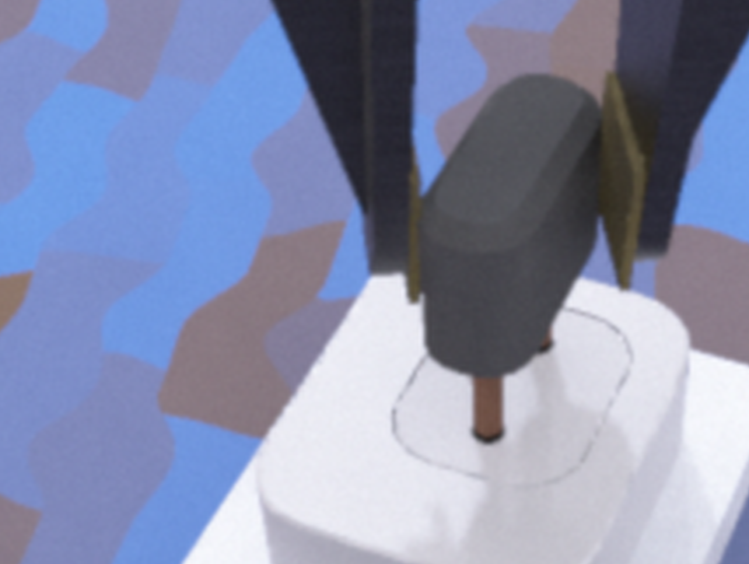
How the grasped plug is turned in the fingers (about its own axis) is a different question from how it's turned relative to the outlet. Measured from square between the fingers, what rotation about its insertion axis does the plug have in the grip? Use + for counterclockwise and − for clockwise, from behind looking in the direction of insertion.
-30.5°
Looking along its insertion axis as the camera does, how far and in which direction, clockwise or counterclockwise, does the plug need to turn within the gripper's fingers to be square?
It needs to turn 30.5° counterclockwise in the fingers.
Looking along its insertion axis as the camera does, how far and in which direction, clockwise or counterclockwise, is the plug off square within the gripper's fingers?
It's 30.5° clockwise off square in the fingers.
